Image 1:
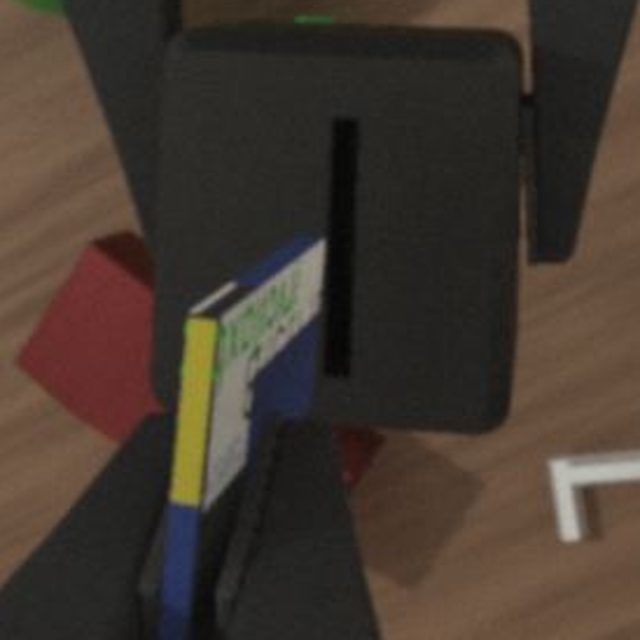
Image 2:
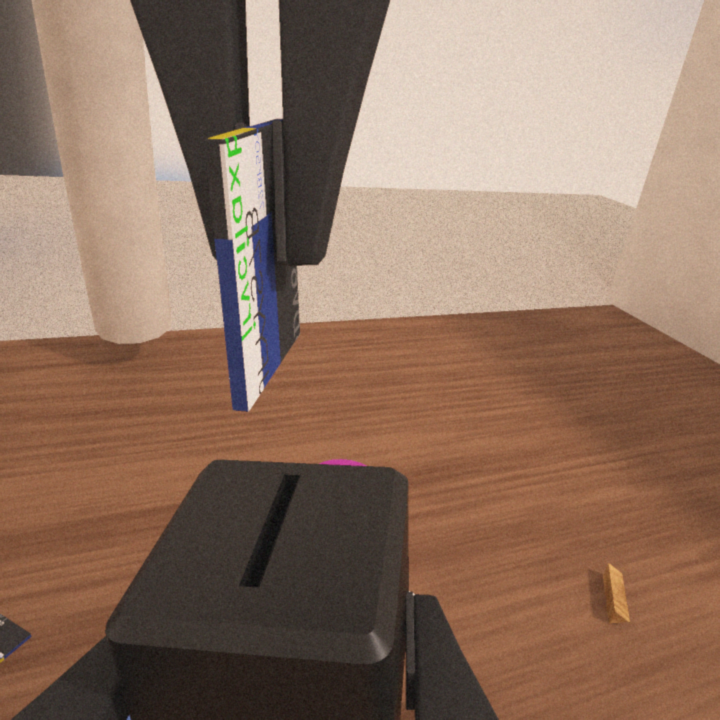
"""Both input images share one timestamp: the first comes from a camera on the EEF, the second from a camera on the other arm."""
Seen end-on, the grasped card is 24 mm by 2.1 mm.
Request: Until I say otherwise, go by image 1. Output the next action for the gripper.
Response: Tilt the grasped card's rear end 2 degrees right, pivoting on its leading end. Turn it 3 degrees counterclockwise, as seen from its rear end. Move the grasped card 7.0 mm up in the image. Then slide it straight in.

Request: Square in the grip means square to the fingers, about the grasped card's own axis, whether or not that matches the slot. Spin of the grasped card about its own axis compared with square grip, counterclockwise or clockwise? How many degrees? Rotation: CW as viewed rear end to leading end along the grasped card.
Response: clockwise, 3 degrees

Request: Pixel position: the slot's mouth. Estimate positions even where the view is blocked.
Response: [341, 248]

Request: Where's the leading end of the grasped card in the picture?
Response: [299, 386]

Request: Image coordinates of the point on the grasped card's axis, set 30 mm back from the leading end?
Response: [192, 511]

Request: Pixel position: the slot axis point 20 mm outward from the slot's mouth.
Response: [305, 294]

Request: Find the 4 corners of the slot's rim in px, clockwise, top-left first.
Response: [332, 120], [358, 121], [349, 379], [323, 377]

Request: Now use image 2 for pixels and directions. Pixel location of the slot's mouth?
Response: [272, 521]

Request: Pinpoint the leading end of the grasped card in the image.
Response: [270, 368]

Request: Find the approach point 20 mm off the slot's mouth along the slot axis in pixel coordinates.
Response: [258, 400]

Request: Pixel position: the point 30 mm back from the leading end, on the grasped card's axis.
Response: [254, 145]

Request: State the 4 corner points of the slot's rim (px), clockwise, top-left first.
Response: [284, 472], [299, 473], [257, 585], [238, 583]

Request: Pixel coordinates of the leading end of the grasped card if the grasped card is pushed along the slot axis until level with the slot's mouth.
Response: [283, 492]

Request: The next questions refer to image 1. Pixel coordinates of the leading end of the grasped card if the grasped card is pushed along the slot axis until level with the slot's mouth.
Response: [338, 322]
